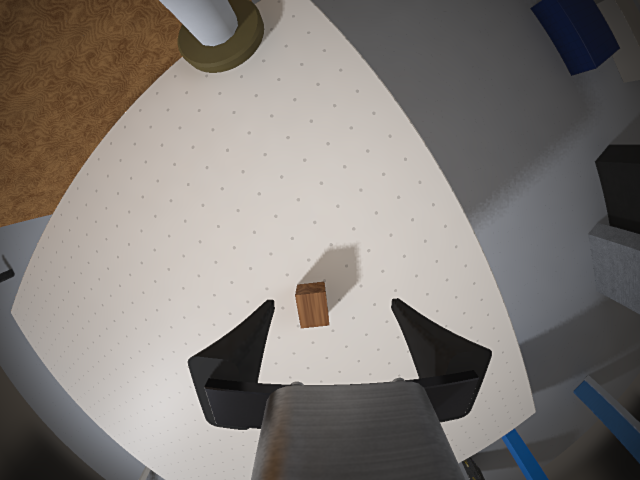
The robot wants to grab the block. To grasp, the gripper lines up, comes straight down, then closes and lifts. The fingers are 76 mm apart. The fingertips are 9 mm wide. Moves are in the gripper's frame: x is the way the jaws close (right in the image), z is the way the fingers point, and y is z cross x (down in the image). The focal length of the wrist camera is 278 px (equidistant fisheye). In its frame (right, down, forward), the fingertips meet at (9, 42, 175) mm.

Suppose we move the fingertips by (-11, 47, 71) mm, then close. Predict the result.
The fingers miss it, and close on air.
